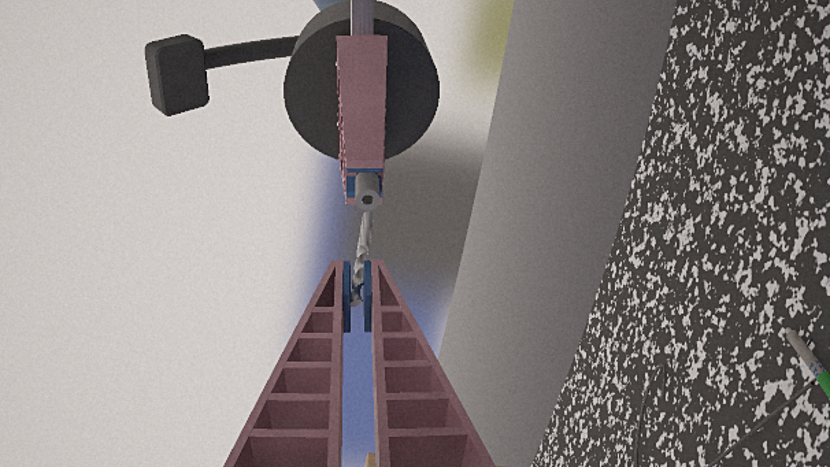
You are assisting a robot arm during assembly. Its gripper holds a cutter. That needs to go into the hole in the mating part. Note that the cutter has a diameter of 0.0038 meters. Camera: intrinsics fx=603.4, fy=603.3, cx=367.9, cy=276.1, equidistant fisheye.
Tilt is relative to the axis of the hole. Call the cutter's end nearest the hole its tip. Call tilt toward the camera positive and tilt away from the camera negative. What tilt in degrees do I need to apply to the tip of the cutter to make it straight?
+8°
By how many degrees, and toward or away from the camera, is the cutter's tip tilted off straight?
8 degrees, away from the camera.
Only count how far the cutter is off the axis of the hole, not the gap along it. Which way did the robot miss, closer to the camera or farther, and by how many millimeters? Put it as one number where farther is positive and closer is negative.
+1.6 mm
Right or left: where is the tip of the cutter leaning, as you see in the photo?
right
